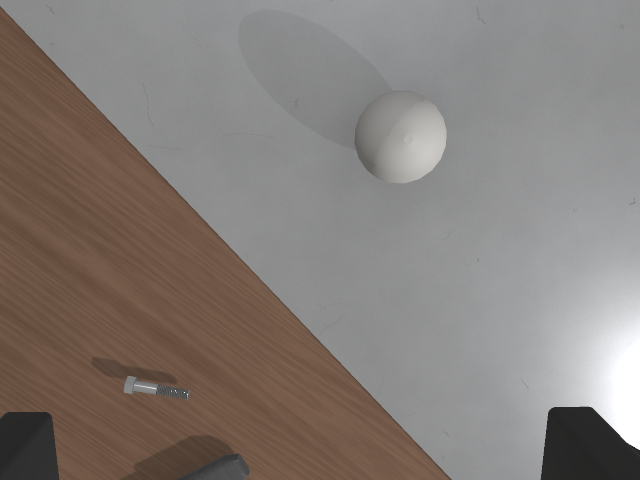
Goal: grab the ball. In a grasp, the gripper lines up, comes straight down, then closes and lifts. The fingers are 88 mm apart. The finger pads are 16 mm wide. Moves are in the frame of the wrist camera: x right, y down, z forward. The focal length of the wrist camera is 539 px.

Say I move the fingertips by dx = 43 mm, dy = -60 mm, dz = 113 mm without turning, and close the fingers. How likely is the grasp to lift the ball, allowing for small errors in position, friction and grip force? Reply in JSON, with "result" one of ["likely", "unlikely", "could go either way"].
{"result": "unlikely"}

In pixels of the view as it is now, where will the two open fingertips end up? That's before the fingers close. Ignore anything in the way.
(310, 185) and (534, 185)

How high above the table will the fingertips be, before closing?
32 mm
